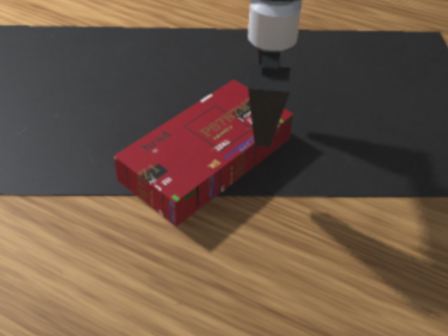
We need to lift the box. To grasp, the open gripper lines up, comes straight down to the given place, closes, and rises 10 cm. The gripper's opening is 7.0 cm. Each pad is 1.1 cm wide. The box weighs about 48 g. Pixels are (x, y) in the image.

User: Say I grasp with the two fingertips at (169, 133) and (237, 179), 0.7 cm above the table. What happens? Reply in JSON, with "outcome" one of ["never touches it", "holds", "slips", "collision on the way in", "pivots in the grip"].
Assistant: {"outcome": "holds"}
